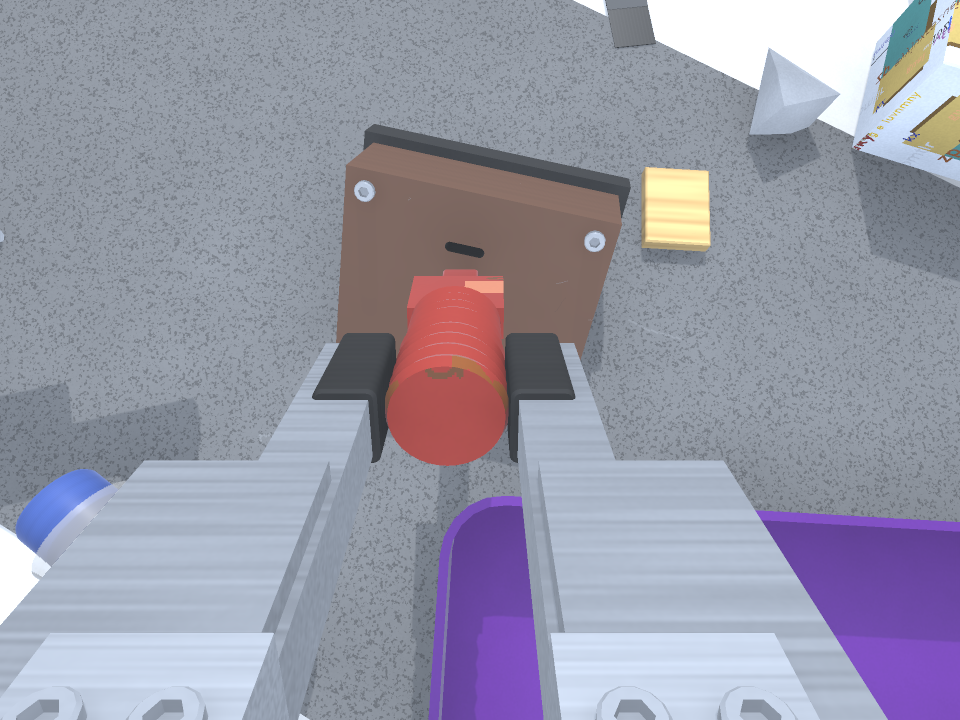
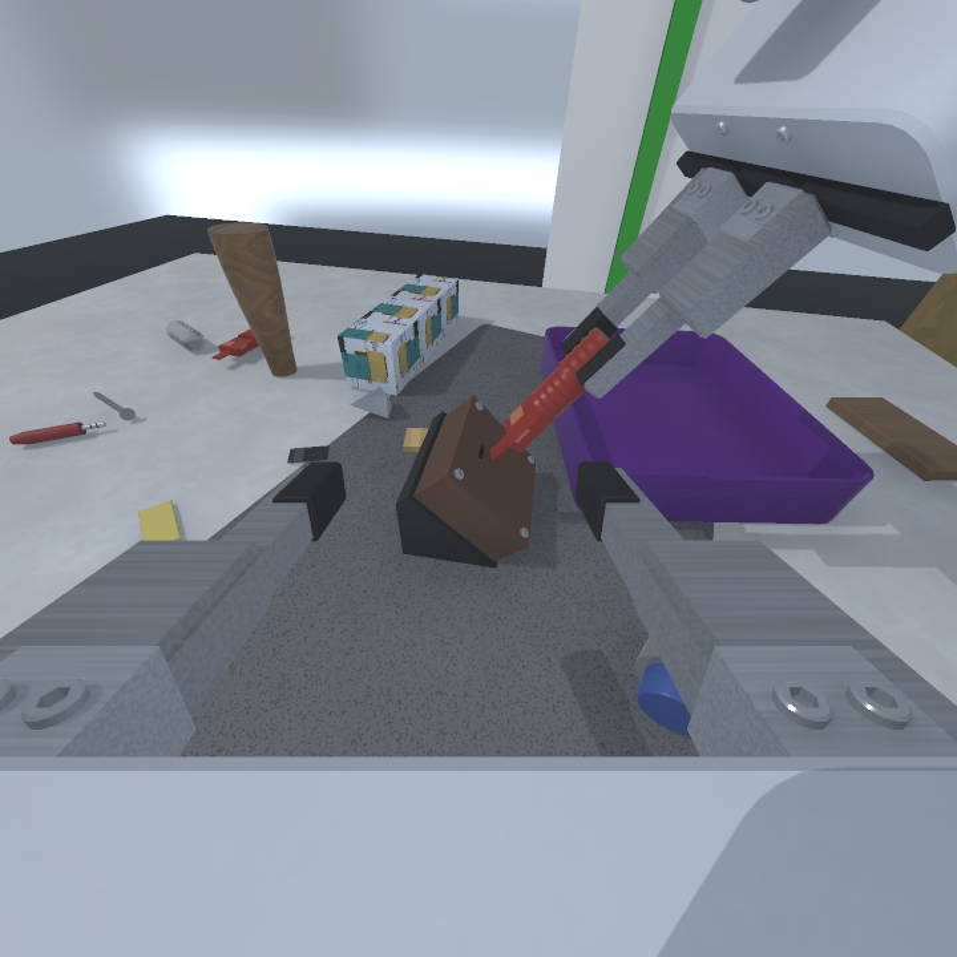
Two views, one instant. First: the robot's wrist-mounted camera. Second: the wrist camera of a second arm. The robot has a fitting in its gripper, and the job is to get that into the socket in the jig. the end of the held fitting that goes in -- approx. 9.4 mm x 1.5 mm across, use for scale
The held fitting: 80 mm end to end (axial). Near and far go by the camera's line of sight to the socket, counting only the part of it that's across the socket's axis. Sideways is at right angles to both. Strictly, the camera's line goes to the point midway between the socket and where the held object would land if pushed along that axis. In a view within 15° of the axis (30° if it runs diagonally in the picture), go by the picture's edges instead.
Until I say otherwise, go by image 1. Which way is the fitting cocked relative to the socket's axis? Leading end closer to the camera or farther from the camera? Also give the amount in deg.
Farther, 10.3 degrees
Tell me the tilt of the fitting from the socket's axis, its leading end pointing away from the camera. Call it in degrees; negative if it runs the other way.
10.3
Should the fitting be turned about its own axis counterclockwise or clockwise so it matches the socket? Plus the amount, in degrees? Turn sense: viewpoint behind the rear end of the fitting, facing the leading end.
Clockwise, 10.4 degrees
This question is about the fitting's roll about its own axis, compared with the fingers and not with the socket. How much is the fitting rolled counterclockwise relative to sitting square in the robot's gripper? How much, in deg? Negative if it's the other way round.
0.0
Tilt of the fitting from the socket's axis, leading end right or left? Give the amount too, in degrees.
Left, 4.7 degrees
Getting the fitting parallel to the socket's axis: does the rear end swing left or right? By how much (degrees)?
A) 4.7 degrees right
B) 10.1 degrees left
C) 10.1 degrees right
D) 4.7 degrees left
D
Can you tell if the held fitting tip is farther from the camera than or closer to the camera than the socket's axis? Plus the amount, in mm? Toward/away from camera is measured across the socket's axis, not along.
Farther, 5.1 mm
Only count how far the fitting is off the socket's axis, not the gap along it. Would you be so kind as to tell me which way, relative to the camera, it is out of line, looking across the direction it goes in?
Away from the camera
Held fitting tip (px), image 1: (460, 272)
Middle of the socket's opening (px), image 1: (464, 249)
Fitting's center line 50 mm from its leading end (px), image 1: (453, 343)
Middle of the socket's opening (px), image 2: (481, 452)
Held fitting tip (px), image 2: (491, 455)
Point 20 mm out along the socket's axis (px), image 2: (510, 433)
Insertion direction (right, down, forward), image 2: [-0.73, 0.42, 0.54]
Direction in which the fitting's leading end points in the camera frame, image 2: [-0.63, 0.59, 0.51]
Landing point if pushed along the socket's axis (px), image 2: (488, 458)
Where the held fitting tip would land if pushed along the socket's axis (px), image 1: (462, 267)
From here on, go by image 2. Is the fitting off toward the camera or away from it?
away
